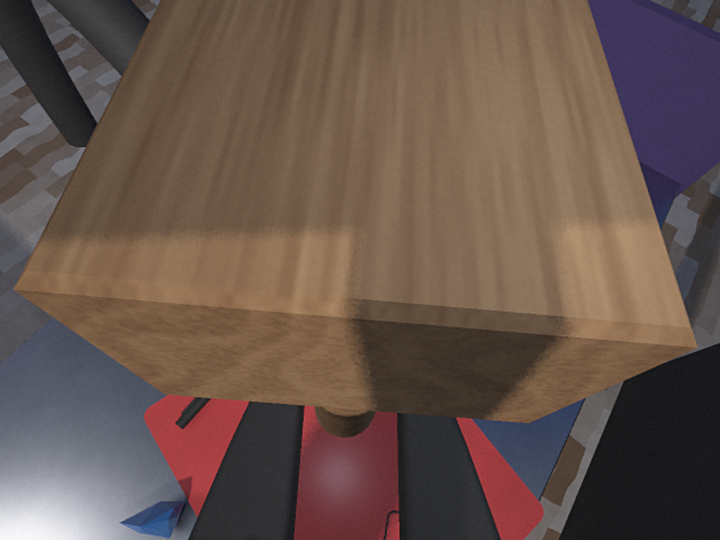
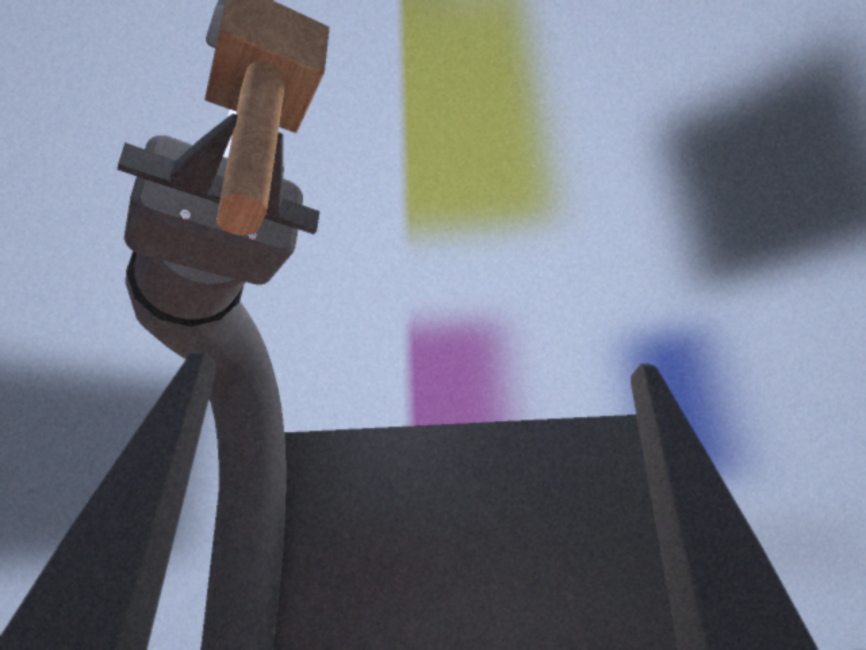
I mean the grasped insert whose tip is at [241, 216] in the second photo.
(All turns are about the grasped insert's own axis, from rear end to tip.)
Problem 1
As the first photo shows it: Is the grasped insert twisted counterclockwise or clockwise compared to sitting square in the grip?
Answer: Clockwise
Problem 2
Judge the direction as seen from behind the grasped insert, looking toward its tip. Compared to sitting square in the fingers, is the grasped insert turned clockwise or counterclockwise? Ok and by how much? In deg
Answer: Clockwise, 3°
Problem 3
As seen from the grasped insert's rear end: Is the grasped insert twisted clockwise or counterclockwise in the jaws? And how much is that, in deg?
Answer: Clockwise, 3°
